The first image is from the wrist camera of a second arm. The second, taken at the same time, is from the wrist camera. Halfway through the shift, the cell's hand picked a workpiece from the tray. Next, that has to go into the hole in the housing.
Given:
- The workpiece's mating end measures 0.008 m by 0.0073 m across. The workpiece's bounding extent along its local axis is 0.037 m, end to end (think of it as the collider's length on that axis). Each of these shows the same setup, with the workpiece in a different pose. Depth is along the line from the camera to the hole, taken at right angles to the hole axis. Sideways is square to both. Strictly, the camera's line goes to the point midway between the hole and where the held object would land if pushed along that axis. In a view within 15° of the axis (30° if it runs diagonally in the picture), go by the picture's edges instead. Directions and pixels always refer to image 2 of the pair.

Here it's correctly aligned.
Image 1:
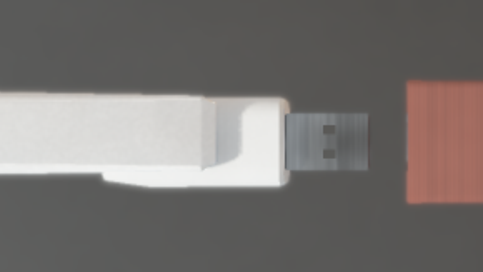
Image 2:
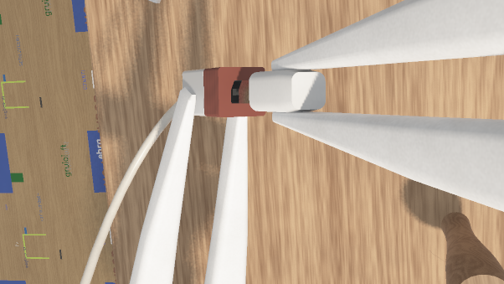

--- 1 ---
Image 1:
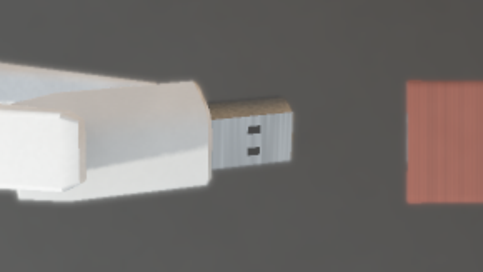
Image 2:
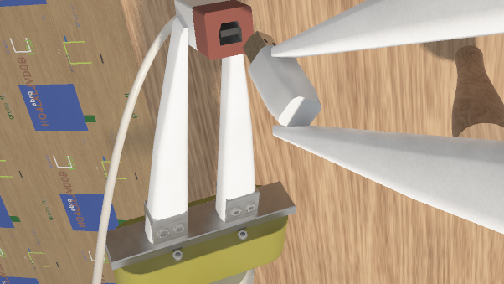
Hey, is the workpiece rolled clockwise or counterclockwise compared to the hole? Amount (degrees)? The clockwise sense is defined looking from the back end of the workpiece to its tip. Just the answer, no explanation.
Clockwise, 31°
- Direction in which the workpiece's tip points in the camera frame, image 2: [-0.31, -0.61, 0.73]
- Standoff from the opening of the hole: 17.5 mm

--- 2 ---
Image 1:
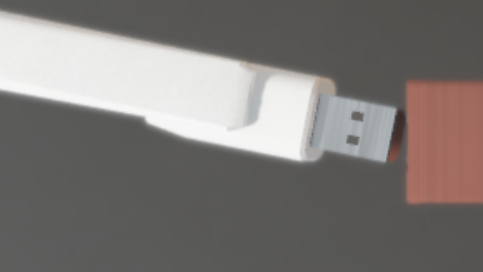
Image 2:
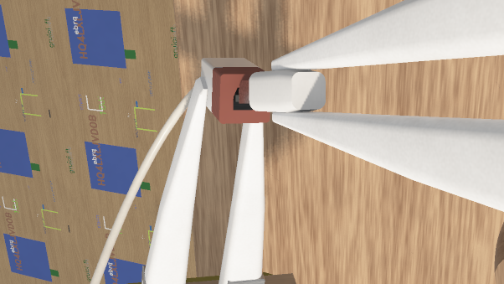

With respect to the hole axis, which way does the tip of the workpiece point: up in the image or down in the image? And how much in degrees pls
Down, 11°

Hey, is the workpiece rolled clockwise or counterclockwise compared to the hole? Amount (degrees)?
Clockwise, 1°
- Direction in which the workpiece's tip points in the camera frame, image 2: [-0.44, -0.01, 0.90]
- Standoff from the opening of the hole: 1.4 mm

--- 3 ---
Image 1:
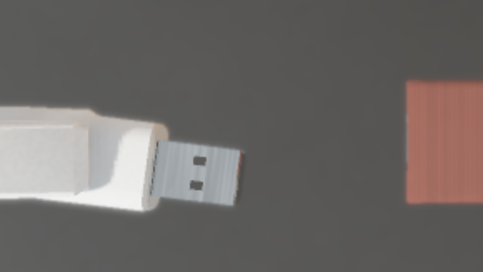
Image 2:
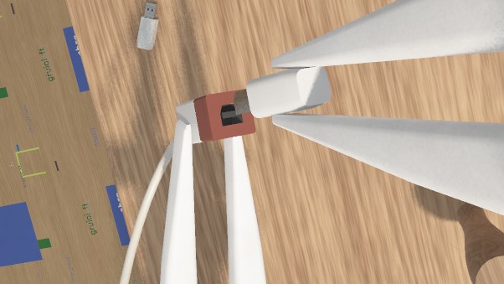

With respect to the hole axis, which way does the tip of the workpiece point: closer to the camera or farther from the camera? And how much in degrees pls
Closer, 7°

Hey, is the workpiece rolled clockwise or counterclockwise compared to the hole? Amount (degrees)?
Counterclockwise, 1°
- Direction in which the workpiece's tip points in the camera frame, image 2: [-0.53, 0.12, 0.84]
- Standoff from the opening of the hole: 24.2 mm

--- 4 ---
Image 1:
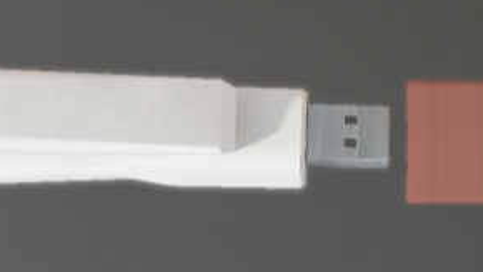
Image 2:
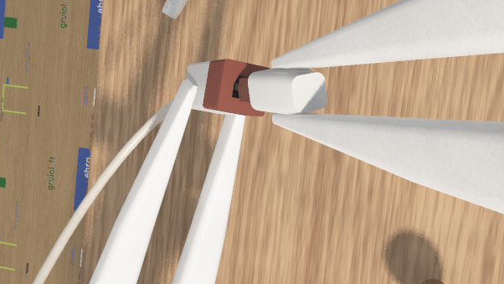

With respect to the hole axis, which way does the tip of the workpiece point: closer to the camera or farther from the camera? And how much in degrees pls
Closer, 1°

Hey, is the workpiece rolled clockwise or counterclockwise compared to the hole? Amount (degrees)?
Counterclockwise, 20°
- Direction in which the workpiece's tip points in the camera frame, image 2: [-0.45, -0.06, 0.89]
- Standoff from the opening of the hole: 2.6 mm
